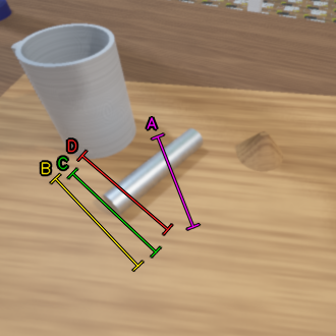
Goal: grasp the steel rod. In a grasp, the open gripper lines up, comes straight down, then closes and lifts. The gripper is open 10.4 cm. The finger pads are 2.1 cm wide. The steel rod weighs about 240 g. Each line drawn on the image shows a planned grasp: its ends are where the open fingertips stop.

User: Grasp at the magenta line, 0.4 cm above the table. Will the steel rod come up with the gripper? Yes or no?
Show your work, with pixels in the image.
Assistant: Open fingertips: [157, 136] and [193, 226]
Way in: clear.
The fingers overlap it by 1.7 cm from their tips.
Width at the pads: 2.8 cm
Once gripped, the pads press on it head-on.
Weight: about 240 g
Center of mass: [158, 167], 1.2 cm horizontally from the middle of where it's gripped
The pads can hold that.
Answer: Yes
